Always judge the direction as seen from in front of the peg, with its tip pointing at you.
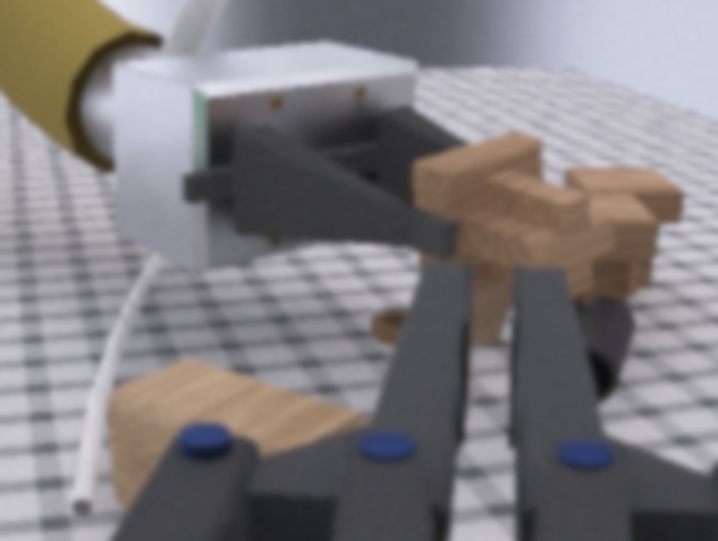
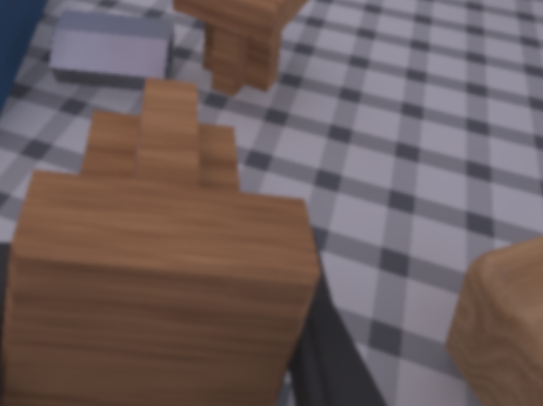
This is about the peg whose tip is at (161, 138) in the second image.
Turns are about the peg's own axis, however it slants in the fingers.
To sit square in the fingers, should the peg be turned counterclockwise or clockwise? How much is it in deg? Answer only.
Clockwise, 8°
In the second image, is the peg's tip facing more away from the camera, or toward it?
Away
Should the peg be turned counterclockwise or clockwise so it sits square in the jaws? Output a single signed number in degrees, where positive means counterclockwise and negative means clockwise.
-8
